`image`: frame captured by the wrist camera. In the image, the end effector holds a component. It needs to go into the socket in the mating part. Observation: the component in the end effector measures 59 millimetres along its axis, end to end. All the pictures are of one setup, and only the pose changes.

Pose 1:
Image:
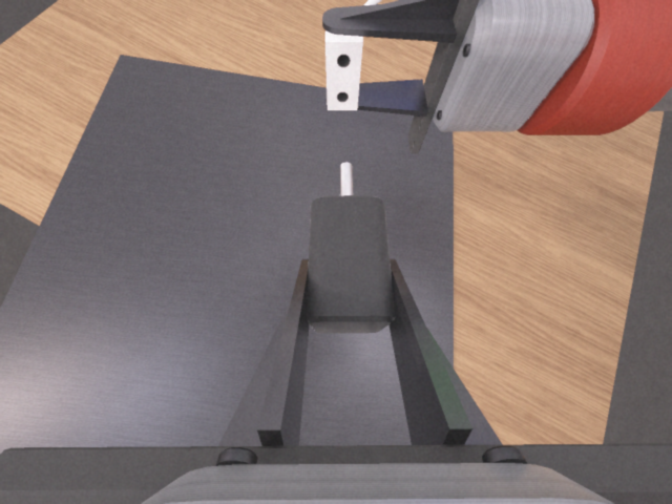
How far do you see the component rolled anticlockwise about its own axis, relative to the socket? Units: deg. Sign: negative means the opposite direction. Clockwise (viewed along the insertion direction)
0
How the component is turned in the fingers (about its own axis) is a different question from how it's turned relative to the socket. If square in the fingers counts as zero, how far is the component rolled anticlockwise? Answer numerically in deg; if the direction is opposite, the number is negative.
0
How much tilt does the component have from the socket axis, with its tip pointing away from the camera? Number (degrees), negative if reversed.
0

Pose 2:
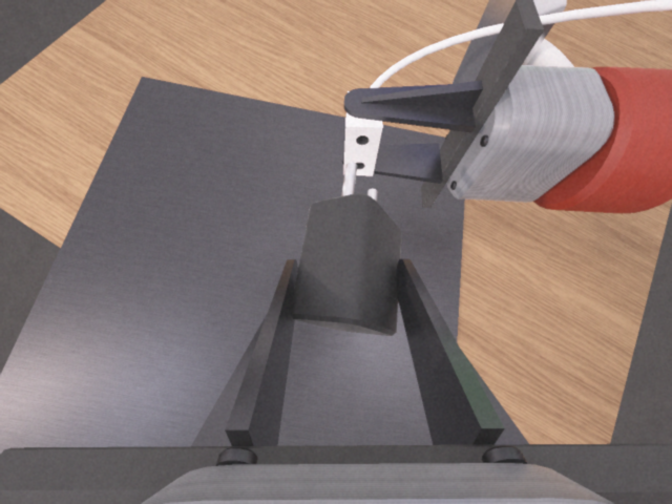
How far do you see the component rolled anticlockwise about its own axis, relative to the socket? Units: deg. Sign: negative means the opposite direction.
32
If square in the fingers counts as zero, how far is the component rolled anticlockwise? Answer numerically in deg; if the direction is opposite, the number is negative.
32
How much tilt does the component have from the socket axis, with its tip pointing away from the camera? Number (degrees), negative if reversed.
-1

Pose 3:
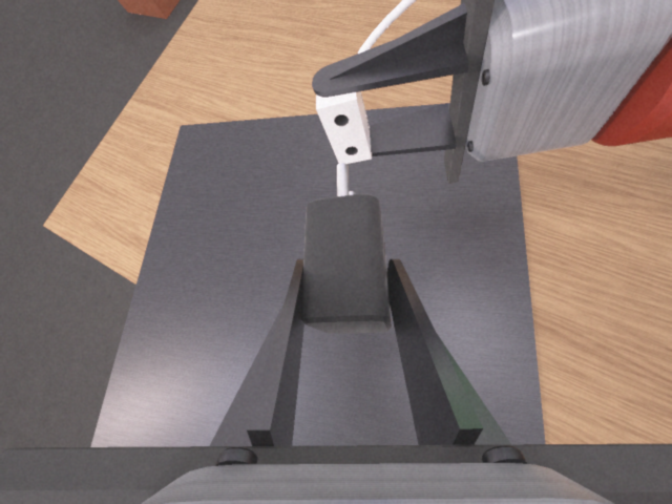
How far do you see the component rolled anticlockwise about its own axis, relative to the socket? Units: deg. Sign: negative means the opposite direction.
-4
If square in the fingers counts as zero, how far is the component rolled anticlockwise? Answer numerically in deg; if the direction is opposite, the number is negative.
12
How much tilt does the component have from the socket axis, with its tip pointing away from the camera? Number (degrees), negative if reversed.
0

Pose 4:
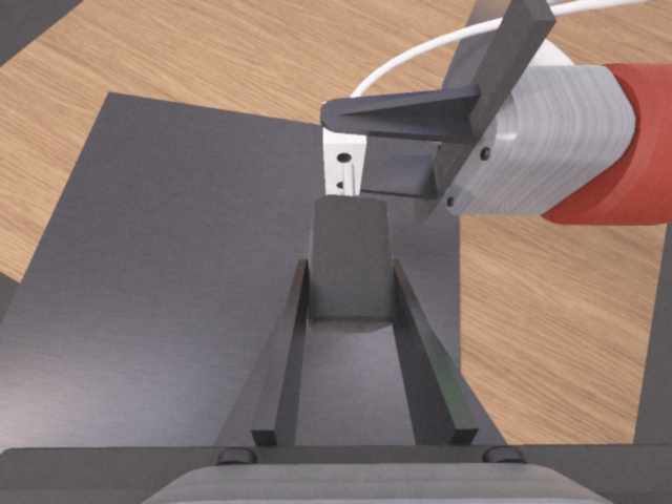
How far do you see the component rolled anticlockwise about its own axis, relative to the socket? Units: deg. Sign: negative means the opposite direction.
-8
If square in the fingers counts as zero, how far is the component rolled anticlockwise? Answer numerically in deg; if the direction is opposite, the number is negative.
-8
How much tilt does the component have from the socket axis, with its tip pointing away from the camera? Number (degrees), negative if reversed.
0

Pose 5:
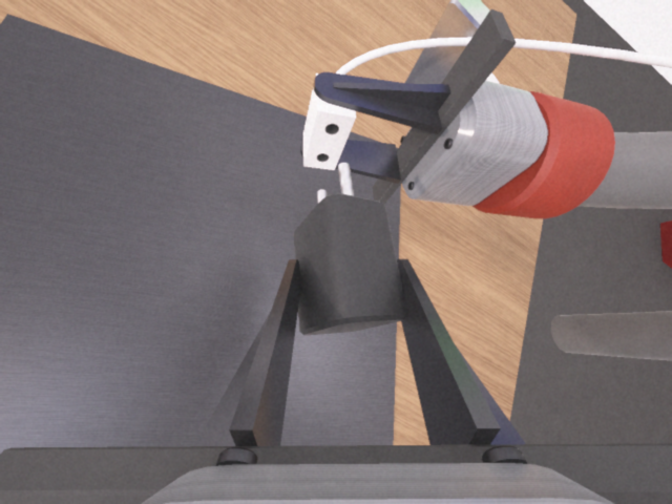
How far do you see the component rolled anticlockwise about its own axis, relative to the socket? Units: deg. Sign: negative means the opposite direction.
-13
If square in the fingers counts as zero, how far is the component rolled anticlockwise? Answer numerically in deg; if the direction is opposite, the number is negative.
-29
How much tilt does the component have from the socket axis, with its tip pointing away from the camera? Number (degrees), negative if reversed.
-1

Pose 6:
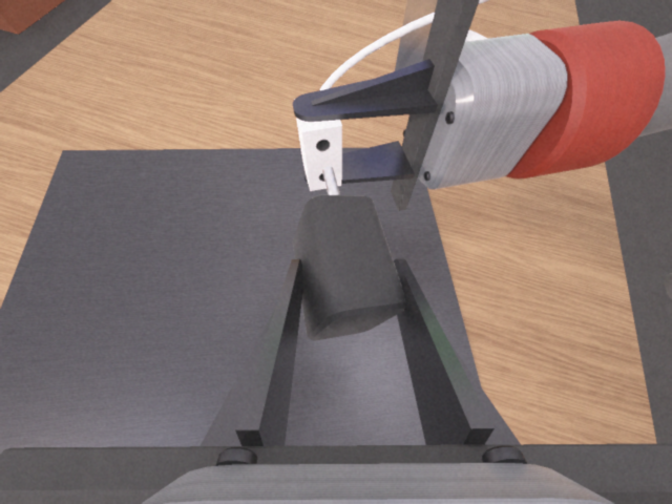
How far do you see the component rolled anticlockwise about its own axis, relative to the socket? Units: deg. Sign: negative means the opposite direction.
-18
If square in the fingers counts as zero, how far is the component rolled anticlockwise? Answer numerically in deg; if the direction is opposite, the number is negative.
-18
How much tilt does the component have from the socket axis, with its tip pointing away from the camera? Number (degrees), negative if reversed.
-3

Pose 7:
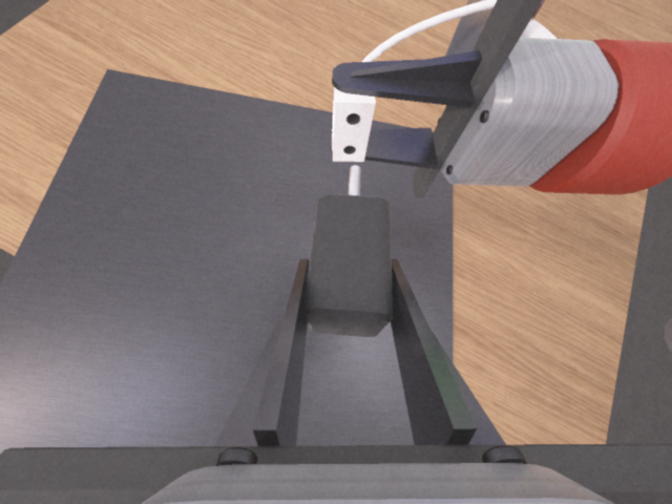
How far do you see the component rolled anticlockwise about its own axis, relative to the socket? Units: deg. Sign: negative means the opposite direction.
2
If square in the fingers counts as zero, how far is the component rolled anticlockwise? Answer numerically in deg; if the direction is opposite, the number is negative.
0
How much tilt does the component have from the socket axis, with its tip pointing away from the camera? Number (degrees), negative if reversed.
4

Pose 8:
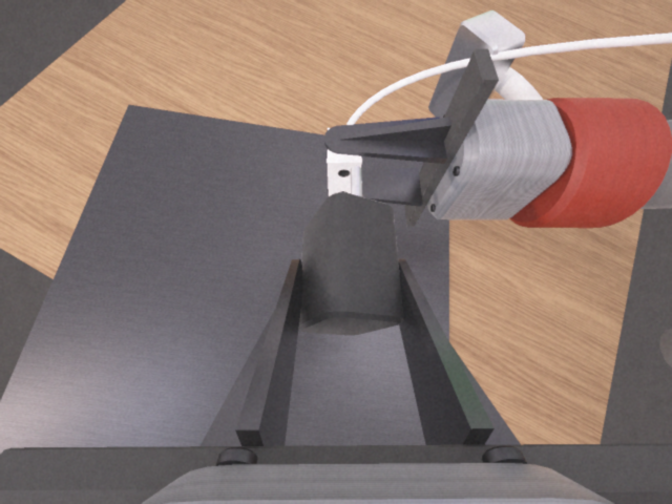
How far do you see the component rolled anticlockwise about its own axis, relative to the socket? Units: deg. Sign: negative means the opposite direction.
-24
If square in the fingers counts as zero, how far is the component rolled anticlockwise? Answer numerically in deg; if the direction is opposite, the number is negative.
-24
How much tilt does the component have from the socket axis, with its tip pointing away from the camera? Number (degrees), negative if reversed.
2
